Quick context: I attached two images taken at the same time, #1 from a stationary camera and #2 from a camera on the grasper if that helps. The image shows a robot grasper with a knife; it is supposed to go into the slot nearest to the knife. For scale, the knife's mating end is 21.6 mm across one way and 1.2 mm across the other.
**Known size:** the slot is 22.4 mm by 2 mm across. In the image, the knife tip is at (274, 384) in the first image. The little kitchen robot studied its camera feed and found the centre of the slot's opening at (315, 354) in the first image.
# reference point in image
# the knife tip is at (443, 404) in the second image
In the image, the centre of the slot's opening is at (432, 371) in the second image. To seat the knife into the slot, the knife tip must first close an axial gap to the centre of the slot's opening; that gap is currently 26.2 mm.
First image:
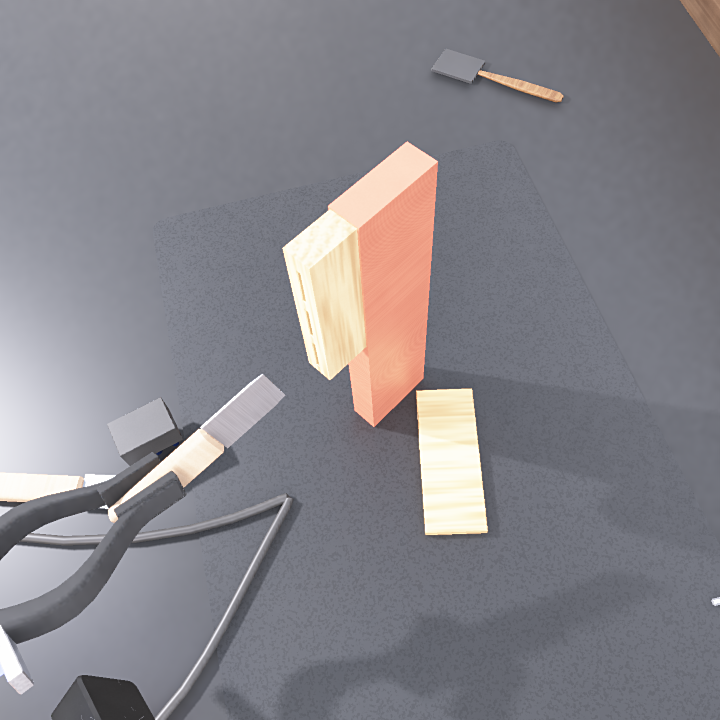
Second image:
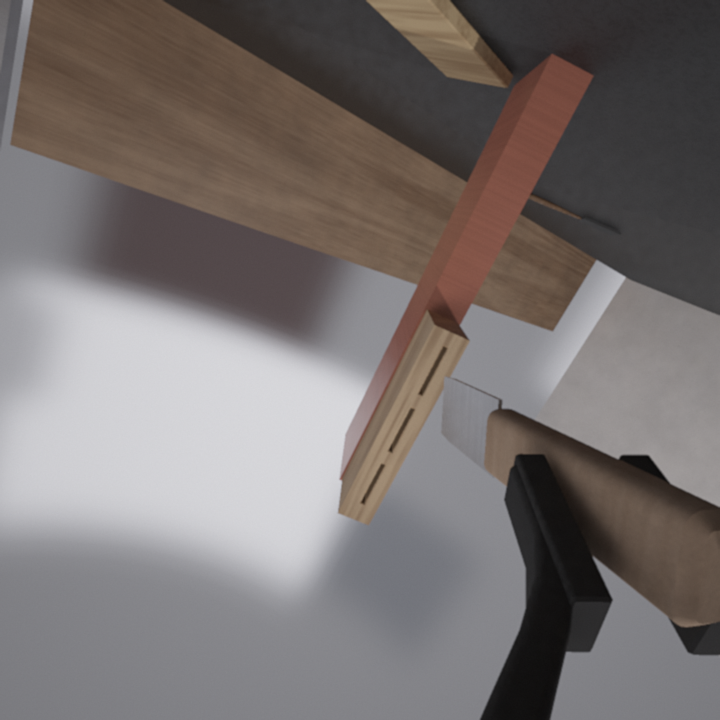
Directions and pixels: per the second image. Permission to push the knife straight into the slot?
No. Swing the knife's back end 16° to the left and 6° away from the viewer, pivoting on its leading end. Turn it 21° clockwise, as seen from its back end. Shift the knife 2.9 mm toward the viewer. Then slide it straight in.
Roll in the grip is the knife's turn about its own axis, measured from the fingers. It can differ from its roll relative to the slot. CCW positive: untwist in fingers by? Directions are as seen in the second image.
+2°
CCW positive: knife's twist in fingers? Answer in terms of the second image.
-2°
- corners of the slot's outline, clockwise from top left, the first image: (311, 342), (314, 344), (319, 366), (316, 364)
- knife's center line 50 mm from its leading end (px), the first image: (197, 452)
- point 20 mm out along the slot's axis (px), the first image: (286, 380)
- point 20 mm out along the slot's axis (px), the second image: (439, 390)
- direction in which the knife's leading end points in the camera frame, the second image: [-0.19, -0.14, 0.97]
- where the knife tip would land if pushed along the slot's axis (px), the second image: (434, 377)
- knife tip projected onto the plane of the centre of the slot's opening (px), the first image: (312, 350)
